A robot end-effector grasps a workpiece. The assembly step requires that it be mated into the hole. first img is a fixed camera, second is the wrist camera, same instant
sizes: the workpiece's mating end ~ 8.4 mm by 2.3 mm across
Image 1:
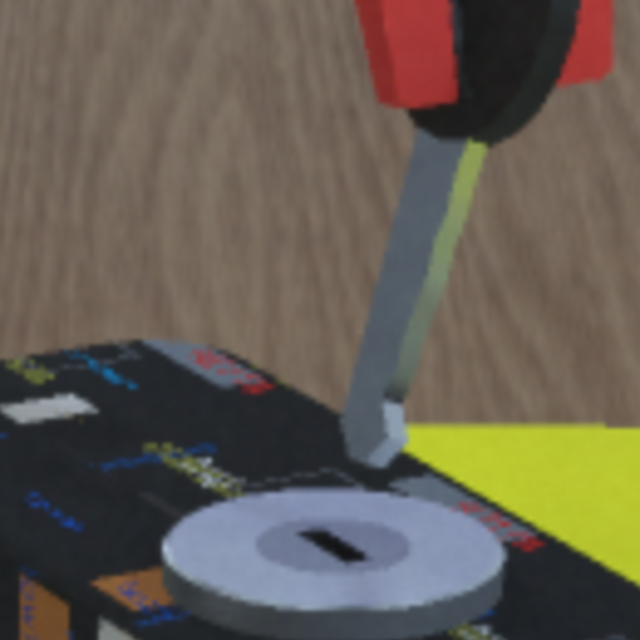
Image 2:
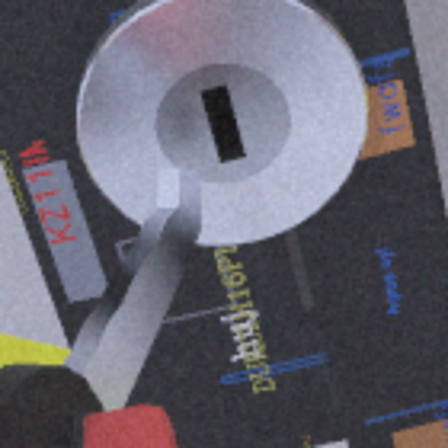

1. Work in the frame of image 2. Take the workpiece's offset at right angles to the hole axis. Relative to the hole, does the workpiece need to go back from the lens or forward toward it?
Forward toward the lens, 2.6 mm.
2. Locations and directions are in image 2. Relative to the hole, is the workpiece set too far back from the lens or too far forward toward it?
Too far back from the lens, 2.6 mm.
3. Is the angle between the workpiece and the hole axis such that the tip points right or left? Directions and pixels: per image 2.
right
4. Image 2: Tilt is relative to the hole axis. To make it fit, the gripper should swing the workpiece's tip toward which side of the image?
Left
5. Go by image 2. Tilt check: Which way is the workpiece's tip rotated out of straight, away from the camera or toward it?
The tip is rotated 10° toward the camera.
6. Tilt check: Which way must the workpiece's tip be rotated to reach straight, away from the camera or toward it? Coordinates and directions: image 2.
The tip must be rotated 10° away from the camera.
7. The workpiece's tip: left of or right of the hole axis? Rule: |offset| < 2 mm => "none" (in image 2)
left
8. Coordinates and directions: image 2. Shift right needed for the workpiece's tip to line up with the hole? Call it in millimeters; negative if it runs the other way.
4.0
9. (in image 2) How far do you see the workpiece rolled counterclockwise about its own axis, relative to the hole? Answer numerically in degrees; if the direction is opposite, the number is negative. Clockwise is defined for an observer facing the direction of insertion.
0
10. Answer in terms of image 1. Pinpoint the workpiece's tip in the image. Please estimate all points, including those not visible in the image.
(366, 463)
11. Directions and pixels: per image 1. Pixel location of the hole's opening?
(333, 546)
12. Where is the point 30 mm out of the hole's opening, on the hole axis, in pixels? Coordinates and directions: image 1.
(340, 234)
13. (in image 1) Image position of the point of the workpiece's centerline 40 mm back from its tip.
(478, 41)
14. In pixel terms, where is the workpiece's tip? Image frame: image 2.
(188, 180)
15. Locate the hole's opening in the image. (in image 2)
(223, 124)
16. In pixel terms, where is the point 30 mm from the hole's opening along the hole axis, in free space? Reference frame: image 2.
(240, 285)
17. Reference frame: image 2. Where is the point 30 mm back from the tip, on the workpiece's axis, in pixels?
(86, 399)
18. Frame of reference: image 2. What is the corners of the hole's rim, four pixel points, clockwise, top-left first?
(199, 91), (226, 84), (246, 157), (220, 163)
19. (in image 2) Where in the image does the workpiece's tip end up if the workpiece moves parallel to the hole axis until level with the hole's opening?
(187, 149)
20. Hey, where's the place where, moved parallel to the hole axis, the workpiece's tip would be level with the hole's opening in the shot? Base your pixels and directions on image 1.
(364, 532)
